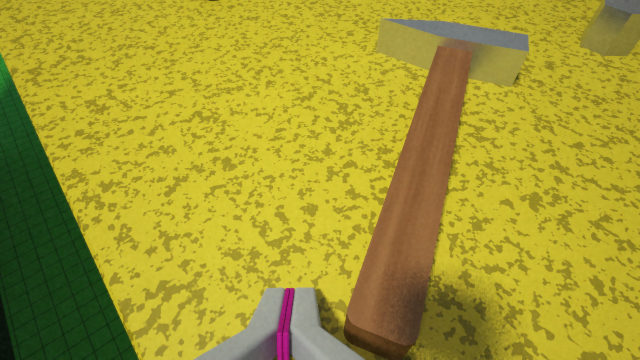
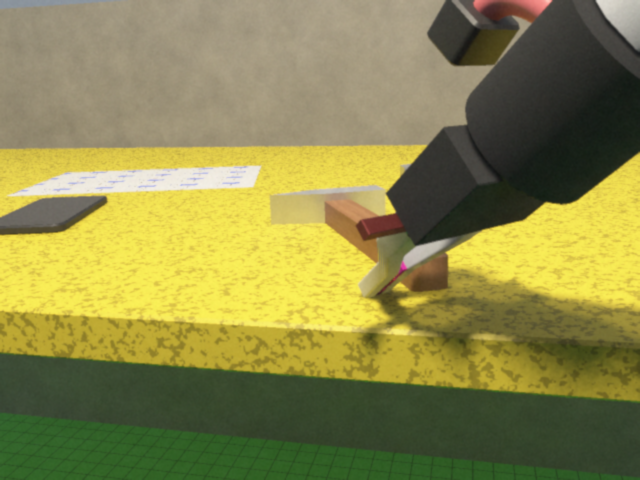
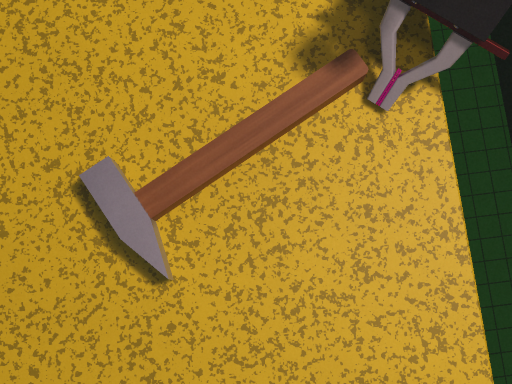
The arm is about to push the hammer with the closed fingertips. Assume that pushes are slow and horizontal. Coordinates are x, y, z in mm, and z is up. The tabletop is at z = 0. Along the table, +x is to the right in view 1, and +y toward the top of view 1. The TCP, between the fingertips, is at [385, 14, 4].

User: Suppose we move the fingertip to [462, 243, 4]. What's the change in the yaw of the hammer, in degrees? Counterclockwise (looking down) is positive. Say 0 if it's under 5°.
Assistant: -30
